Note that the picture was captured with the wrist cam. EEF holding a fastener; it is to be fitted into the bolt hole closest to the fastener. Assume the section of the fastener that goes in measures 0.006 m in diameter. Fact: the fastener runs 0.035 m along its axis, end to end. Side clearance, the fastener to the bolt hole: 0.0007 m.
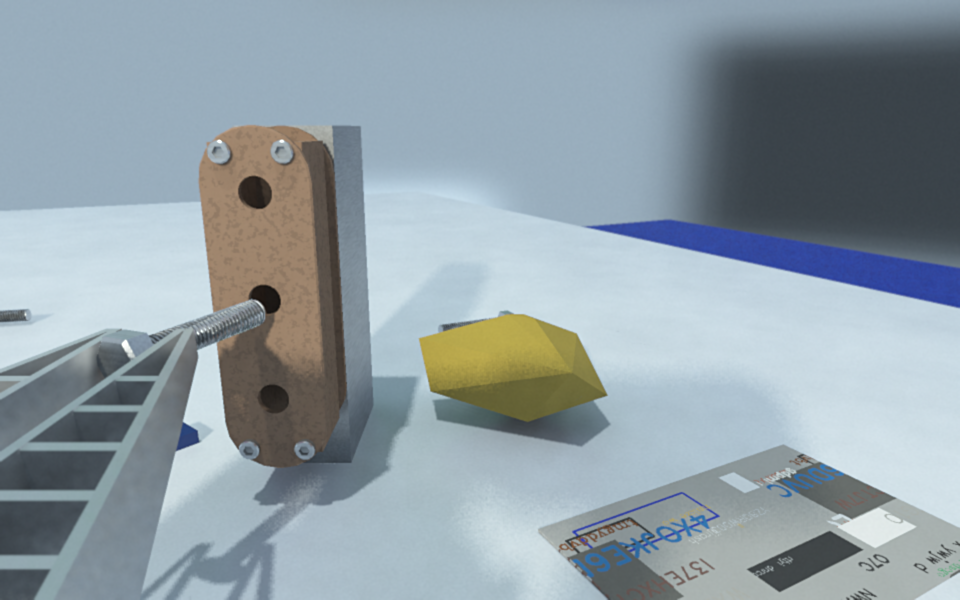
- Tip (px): [255, 312]
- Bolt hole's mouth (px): [264, 300]
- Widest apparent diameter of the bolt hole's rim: 34 px
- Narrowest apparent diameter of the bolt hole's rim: 31 px
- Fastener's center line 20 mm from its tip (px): [184, 339]
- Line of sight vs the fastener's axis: 44 deg
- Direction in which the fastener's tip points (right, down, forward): [0.37, -0.24, 0.90]
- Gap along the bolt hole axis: 3 mm
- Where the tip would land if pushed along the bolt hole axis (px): [259, 308]
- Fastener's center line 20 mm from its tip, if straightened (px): [219, 341]
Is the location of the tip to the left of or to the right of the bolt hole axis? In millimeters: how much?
1 mm left
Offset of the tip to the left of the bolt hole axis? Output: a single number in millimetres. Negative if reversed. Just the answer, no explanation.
1
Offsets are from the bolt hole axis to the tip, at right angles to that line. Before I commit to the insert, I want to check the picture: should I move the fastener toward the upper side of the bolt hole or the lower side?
Move it toward the upper side in the picture.
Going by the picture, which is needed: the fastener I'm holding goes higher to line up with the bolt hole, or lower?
higher
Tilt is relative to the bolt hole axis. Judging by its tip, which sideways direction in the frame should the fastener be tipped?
Left
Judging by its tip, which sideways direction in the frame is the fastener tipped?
Right
